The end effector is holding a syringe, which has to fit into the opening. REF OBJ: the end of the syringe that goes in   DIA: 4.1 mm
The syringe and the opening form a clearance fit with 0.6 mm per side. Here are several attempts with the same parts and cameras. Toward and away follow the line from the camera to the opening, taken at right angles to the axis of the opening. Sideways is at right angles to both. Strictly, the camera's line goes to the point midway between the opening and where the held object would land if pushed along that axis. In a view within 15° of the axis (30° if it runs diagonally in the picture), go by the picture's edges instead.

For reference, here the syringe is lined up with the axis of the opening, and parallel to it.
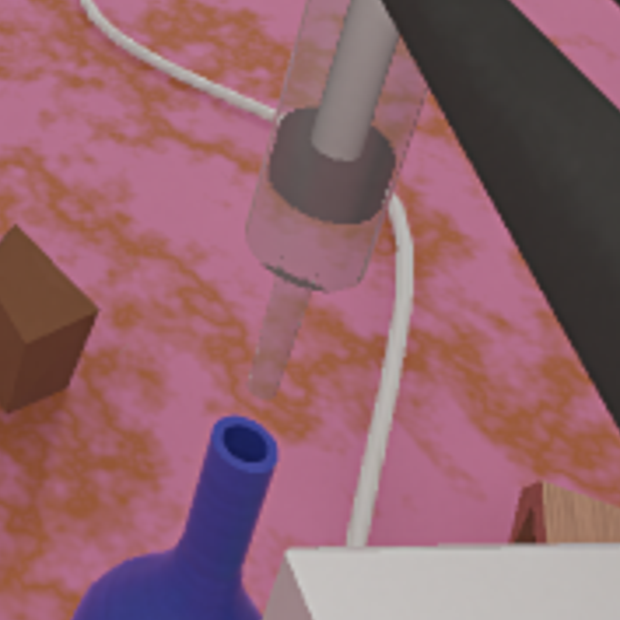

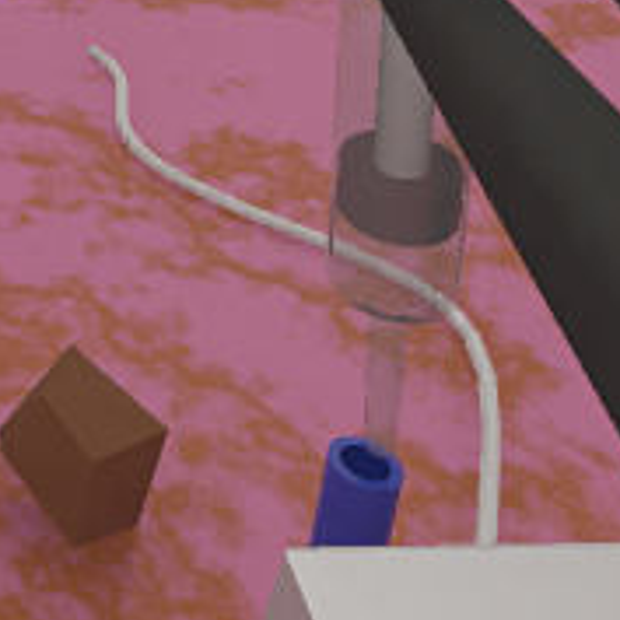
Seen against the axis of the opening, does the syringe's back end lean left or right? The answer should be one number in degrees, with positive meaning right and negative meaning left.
-5
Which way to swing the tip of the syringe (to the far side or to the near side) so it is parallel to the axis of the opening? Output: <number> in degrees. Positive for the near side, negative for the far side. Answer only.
6
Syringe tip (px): [379, 446]
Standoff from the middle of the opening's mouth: 1.9 mm

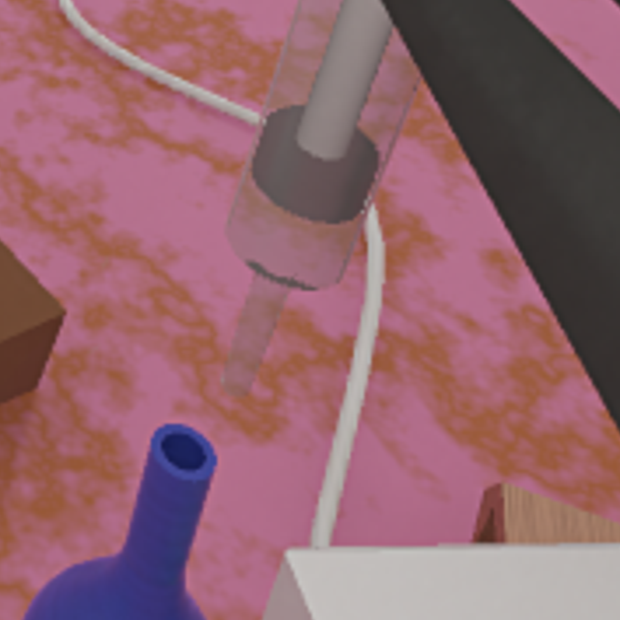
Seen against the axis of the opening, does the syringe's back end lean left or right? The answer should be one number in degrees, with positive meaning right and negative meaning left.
2
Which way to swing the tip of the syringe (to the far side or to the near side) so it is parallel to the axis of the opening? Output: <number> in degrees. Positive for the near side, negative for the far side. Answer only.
-1
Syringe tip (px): [234, 386]
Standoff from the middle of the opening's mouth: 12.5 mm

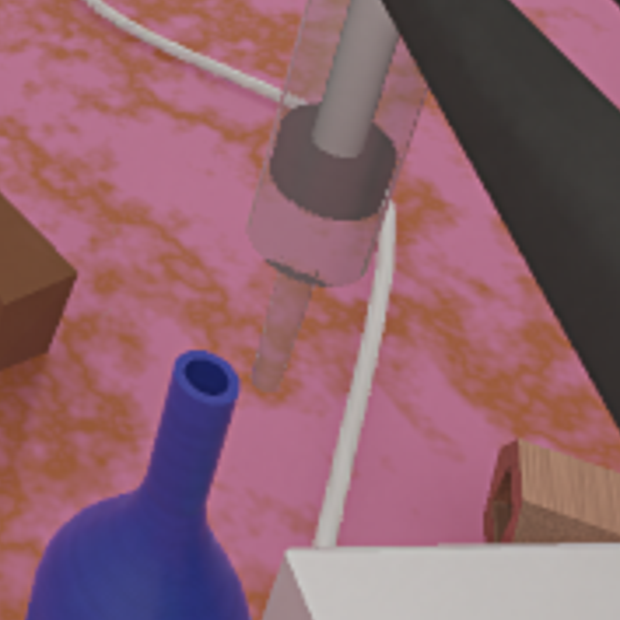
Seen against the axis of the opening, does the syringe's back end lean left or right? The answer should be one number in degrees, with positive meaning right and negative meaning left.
0
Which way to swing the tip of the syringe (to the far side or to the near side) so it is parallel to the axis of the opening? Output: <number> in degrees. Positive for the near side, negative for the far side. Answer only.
1
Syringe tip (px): [265, 381]
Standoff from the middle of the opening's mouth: 2.6 mm

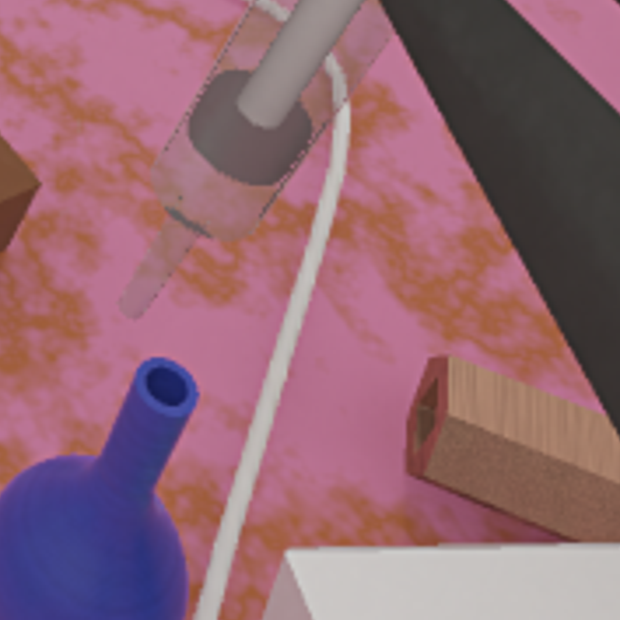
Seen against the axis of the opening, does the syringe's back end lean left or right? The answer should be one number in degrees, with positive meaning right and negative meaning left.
7
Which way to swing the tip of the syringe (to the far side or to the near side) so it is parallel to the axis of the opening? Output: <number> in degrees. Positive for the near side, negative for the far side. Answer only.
-5
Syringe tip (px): [130, 308]
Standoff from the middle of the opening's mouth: 7.4 mm

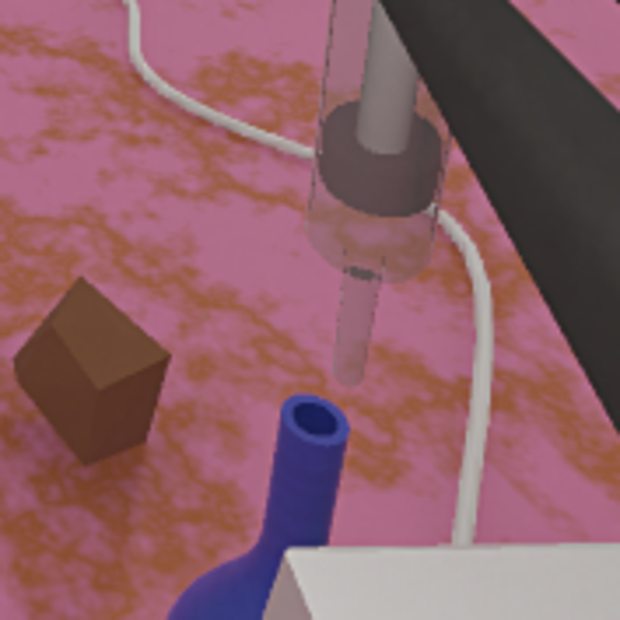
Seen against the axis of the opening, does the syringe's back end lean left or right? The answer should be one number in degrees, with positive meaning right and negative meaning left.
-1
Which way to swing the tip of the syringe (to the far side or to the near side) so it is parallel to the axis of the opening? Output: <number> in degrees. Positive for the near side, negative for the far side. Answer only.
8
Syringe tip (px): [347, 375]
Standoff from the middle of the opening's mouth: 9.6 mm

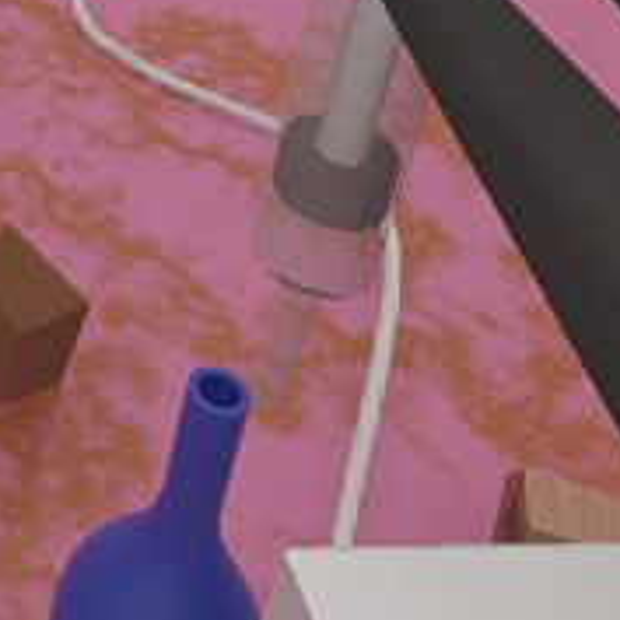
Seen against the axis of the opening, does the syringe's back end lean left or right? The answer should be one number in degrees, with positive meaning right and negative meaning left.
0
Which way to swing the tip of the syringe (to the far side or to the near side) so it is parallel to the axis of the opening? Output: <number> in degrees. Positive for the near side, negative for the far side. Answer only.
0
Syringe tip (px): [269, 403]
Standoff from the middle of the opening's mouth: 11.1 mm

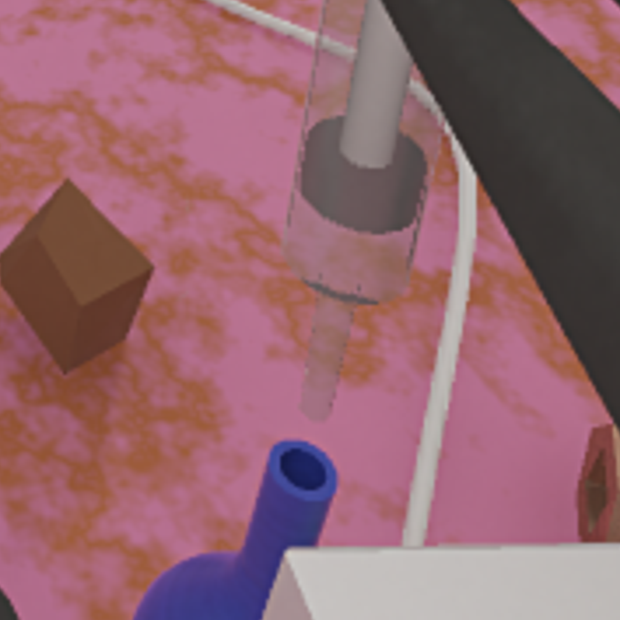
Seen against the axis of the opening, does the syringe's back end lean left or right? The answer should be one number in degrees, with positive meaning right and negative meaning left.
-4
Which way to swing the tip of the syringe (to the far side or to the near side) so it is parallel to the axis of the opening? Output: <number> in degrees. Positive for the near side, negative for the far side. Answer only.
-6
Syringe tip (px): [314, 410]
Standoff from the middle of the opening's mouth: 10.4 mm
